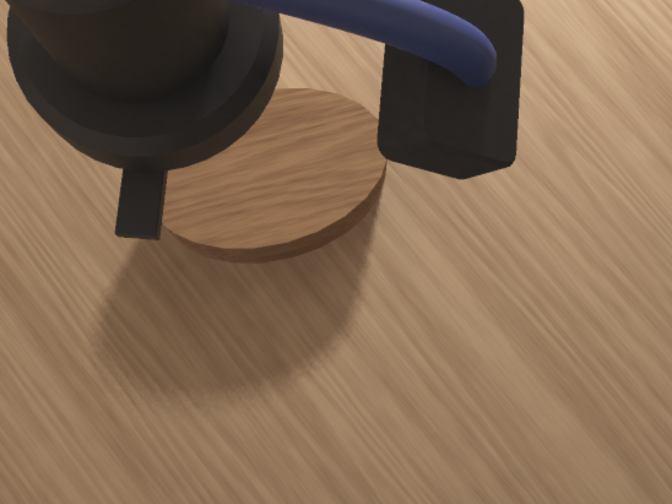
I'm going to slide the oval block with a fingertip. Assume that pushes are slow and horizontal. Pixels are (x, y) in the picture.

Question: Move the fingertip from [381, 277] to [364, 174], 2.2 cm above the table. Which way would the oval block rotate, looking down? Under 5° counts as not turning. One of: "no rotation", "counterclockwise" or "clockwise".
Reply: counterclockwise
